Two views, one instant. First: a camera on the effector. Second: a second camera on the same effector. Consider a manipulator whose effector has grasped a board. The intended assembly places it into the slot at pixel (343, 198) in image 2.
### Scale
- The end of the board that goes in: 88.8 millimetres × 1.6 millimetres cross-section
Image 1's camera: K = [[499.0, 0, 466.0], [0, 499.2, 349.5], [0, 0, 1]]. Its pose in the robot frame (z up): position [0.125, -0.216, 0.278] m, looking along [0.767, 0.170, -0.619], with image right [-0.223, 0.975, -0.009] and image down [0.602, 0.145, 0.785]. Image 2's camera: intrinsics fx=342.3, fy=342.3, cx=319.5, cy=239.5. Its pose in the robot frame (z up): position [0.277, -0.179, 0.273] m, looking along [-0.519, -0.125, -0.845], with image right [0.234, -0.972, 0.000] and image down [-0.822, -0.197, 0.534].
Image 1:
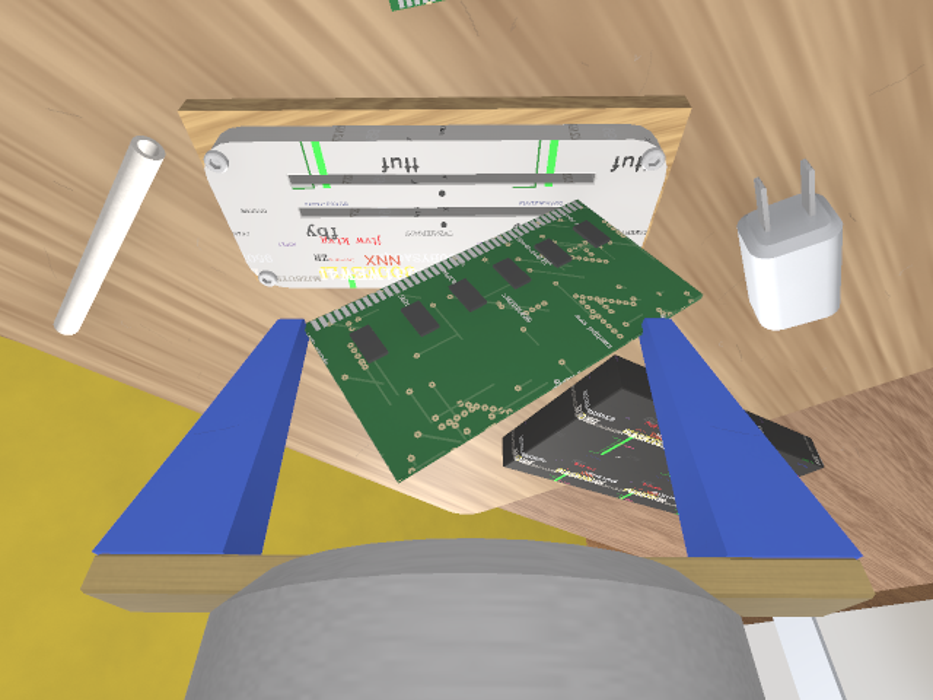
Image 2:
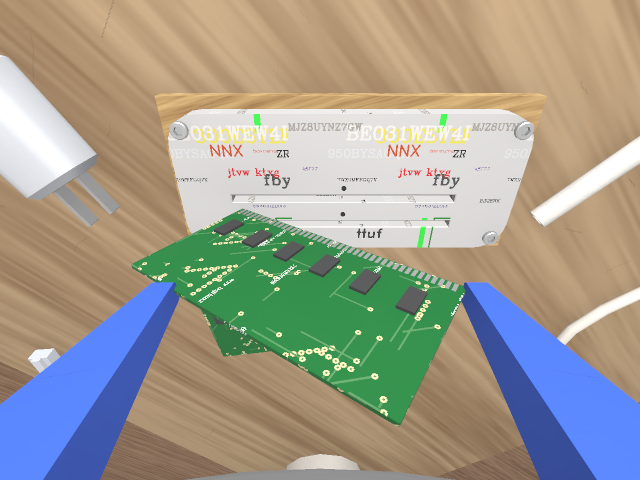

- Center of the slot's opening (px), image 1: (443, 212)
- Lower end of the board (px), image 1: (454, 257)
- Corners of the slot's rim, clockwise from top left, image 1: (301, 208), (585, 207), (584, 215), (303, 216)
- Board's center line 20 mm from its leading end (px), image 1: (497, 301)
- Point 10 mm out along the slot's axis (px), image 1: (441, 232)
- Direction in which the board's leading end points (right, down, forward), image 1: [-0.56, -0.66, 0.51]
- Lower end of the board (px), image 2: (335, 242)
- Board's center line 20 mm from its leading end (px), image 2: (300, 270)
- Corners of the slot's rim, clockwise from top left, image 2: (233, 195), (453, 195), (452, 202), (234, 202)
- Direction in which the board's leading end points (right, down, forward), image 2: [0.56, -0.43, 0.71]
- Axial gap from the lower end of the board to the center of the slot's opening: 26 mm
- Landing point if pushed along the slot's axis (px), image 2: (332, 208)
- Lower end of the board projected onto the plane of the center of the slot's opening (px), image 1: (456, 200)
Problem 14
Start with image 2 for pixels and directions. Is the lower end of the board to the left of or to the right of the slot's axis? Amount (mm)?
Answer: 5 mm left
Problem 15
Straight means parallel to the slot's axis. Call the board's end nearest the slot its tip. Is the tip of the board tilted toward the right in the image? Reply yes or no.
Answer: yes
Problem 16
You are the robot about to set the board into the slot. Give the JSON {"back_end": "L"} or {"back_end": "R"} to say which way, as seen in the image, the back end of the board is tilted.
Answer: {"back_end": "L"}
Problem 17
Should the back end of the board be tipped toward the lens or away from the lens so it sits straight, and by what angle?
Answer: Away from the lens, 6°
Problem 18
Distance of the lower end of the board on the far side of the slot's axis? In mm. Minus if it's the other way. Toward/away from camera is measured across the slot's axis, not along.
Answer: 4
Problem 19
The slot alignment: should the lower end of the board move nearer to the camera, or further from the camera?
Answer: Nearer
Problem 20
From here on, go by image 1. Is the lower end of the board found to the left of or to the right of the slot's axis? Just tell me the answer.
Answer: Right
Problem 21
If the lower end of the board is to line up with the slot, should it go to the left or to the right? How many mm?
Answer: 4 mm left
